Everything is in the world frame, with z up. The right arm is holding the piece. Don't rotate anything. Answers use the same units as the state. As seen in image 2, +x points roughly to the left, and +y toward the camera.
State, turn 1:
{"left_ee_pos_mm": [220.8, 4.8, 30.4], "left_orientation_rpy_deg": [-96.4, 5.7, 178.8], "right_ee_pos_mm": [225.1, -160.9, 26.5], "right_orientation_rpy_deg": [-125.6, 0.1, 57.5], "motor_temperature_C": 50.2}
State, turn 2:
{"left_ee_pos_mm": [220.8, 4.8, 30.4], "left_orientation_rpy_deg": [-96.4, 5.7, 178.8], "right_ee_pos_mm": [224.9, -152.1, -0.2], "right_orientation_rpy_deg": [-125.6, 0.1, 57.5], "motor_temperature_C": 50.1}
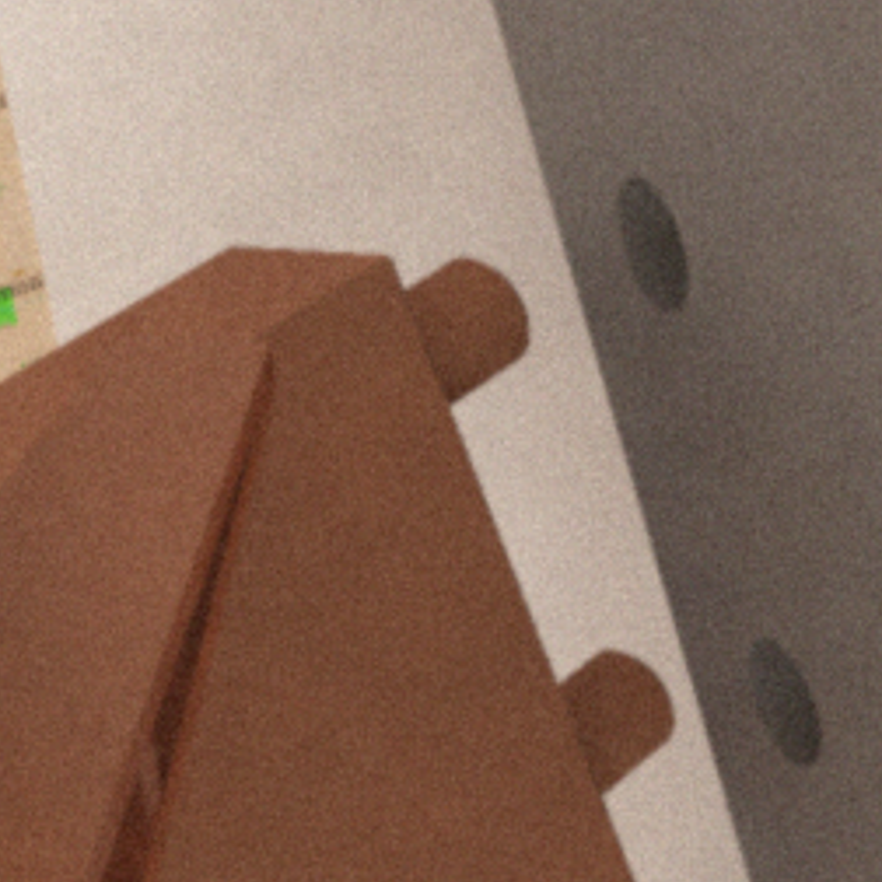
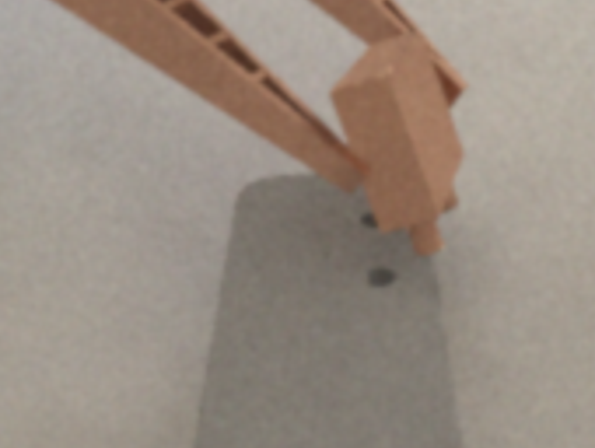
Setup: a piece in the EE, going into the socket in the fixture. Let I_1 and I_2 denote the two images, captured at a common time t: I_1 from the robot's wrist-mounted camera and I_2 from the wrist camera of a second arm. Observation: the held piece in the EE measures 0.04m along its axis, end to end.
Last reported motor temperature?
50.1 C
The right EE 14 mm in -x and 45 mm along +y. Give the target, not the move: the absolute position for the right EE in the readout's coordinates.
[210.9, -107.1, -0.2]
